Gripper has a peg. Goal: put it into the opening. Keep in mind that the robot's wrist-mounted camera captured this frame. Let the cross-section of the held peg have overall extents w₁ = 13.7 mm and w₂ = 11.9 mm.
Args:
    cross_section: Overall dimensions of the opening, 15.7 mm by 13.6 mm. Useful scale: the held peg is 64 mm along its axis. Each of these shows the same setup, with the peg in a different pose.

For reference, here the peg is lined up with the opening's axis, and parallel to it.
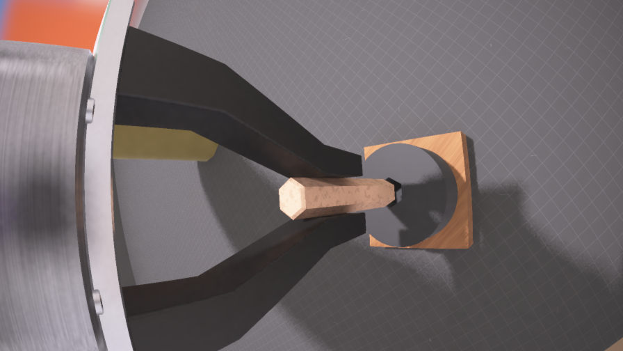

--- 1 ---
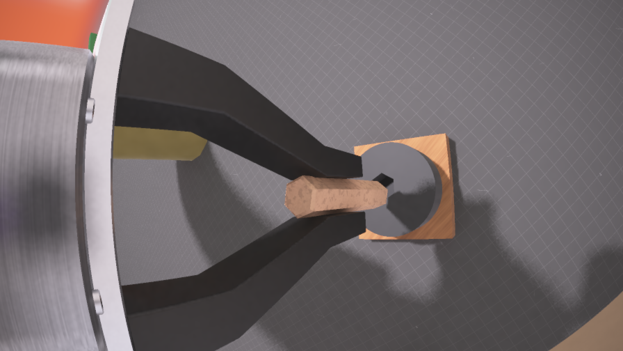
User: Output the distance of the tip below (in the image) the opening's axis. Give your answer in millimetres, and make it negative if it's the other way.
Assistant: 4.2
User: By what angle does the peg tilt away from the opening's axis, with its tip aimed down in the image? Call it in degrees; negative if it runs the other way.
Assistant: 0.2
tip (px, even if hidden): (376, 194)
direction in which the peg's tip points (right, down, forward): [0.58, 0.04, 0.82]

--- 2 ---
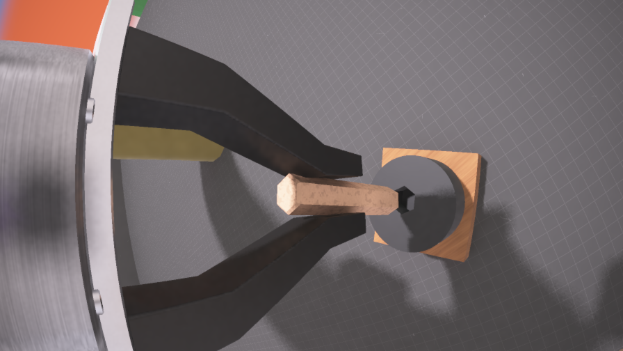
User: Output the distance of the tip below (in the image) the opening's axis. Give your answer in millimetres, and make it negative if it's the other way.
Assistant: -0.5
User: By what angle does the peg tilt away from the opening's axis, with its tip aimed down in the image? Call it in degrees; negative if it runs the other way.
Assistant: 5.2
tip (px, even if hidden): (388, 200)
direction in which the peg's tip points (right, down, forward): [0.72, 0.09, 0.69]

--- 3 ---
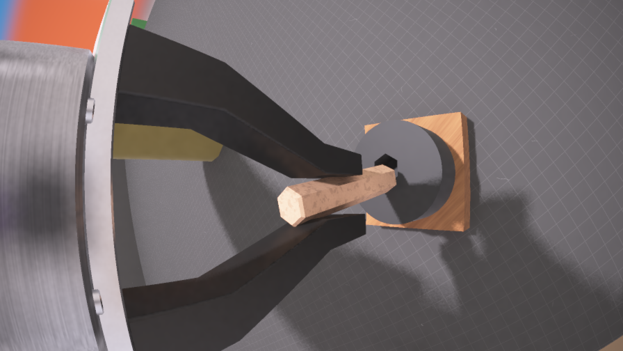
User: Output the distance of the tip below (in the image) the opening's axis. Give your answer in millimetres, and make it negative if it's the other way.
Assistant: 4.7
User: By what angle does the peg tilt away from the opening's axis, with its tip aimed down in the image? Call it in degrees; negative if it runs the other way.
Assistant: -9.1
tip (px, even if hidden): (385, 178)
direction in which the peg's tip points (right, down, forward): [0.69, -0.15, 0.71]

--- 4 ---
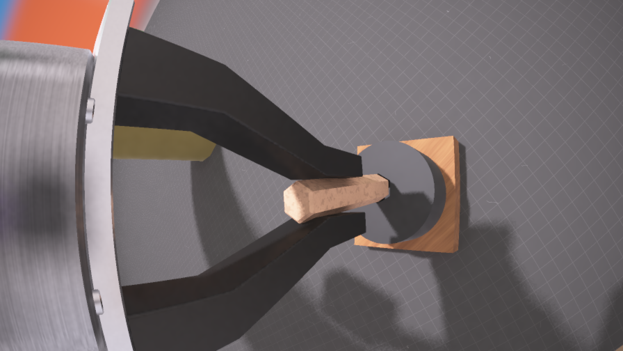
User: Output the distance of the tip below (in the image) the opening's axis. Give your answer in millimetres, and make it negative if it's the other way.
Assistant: -0.4
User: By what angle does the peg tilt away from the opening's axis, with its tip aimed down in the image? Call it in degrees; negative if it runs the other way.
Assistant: -8.2
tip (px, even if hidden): (378, 187)
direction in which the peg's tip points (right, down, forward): [0.60, -0.05, 0.80]

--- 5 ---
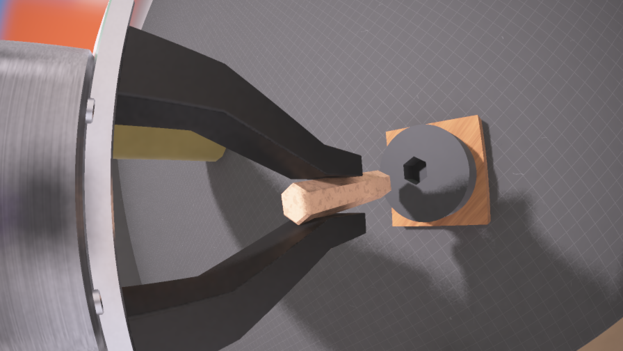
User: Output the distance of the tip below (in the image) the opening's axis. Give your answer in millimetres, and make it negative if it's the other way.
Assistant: 7.4
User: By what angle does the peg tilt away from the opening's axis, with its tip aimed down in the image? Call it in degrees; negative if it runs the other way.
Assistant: -5.4
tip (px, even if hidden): (380, 183)
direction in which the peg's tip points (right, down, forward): [0.62, -0.09, 0.78]

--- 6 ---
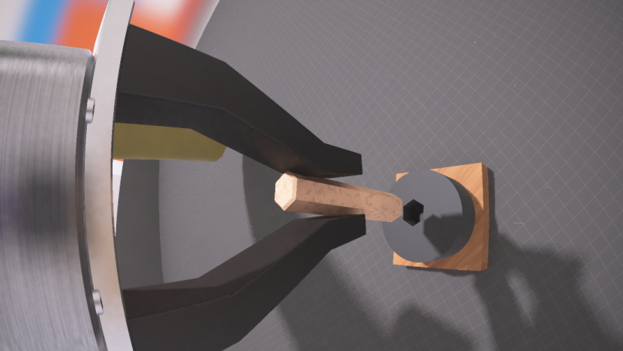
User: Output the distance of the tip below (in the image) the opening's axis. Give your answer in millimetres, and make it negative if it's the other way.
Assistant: -0.9
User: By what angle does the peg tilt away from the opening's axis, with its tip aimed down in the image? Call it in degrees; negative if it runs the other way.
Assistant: 0.0
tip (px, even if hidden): (392, 207)
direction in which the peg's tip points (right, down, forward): [0.76, 0.16, 0.62]

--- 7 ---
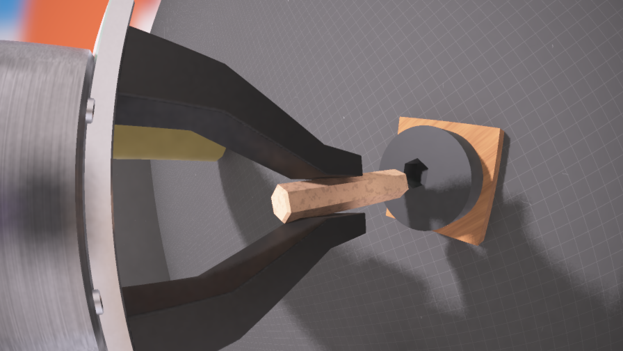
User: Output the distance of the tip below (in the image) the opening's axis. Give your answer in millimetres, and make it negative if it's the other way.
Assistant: 4.0
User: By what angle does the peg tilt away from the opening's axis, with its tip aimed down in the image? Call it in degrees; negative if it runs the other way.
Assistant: -3.3
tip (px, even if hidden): (398, 183)
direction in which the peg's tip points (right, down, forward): [0.83, -0.10, 0.55]
